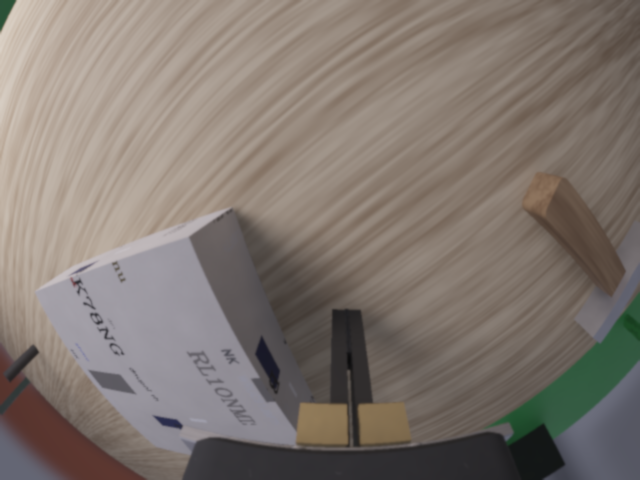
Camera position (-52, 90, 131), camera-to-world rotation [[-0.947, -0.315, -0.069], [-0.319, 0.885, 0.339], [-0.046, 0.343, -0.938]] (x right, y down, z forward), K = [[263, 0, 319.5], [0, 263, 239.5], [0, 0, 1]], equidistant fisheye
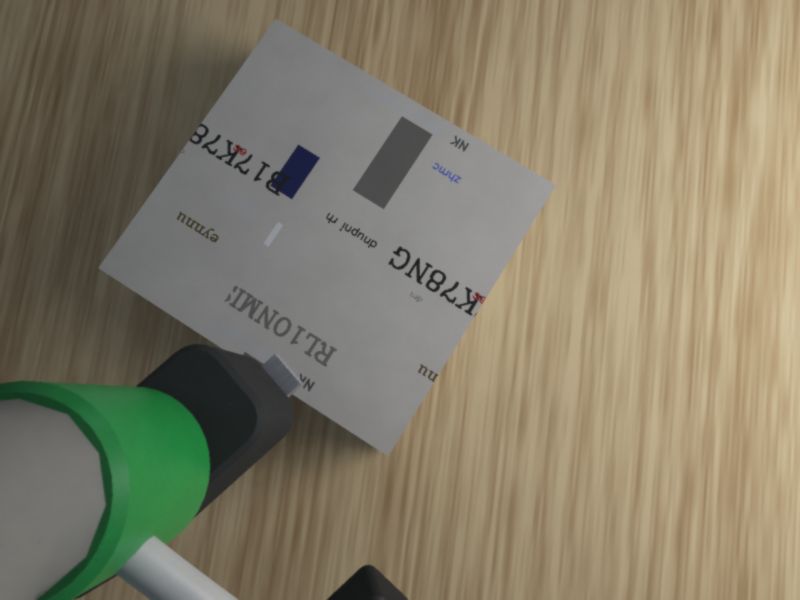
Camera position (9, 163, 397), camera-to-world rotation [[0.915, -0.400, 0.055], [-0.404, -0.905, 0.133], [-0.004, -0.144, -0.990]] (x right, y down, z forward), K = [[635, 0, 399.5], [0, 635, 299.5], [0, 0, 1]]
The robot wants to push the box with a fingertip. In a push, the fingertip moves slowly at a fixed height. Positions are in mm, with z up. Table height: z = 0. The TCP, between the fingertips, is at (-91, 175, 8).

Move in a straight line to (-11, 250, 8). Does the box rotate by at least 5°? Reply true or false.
false

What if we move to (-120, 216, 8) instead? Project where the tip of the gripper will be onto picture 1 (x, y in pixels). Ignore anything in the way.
(362, 371)
